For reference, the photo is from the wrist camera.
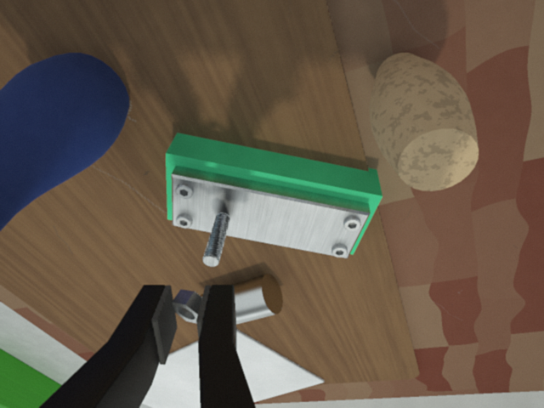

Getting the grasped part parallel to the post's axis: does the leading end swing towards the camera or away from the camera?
Away
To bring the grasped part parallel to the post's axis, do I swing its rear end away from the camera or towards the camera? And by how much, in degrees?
Towards, 8°
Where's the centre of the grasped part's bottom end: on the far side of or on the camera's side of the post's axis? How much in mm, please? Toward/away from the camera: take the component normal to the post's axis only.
Camera's side, 3.6 mm
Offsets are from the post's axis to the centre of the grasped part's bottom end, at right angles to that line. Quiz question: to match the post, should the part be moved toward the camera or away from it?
Away from it
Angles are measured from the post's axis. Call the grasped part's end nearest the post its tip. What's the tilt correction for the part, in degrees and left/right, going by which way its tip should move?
16° left
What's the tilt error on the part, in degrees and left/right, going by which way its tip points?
16° right
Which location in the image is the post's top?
(210, 261)
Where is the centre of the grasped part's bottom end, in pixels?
(194, 299)
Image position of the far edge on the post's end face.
(209, 266)
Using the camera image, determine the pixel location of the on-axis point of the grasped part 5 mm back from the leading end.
(186, 313)
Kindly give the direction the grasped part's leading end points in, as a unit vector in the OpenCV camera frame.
[0.39, -0.64, 0.66]
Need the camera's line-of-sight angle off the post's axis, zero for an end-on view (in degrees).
53°
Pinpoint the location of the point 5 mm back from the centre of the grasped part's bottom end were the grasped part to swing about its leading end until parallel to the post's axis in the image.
(190, 313)
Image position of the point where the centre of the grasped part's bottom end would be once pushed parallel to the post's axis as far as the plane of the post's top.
(208, 254)
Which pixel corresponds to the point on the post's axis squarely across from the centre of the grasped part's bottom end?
(197, 306)
